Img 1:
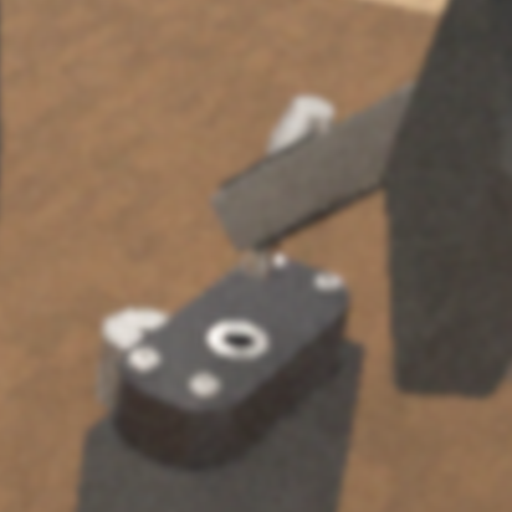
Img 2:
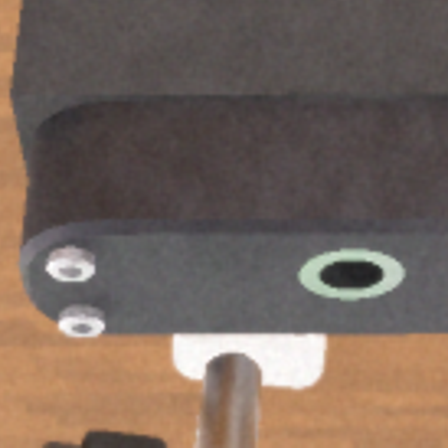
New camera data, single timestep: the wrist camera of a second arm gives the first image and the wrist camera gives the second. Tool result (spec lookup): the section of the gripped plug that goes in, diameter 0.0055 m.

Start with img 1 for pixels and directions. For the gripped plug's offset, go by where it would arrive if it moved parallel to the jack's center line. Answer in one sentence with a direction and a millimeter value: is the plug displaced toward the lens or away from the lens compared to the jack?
It is displaced 12 mm away from the lens.

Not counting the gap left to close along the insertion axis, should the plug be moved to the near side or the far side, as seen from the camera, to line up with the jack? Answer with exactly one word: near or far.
near

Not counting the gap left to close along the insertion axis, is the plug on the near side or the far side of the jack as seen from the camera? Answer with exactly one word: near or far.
far

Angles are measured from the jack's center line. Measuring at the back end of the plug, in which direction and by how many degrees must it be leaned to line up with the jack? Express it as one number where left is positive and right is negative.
+11°

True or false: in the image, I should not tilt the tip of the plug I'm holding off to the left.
True

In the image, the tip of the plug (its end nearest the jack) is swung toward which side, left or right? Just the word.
left

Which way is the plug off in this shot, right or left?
It's off to the right.
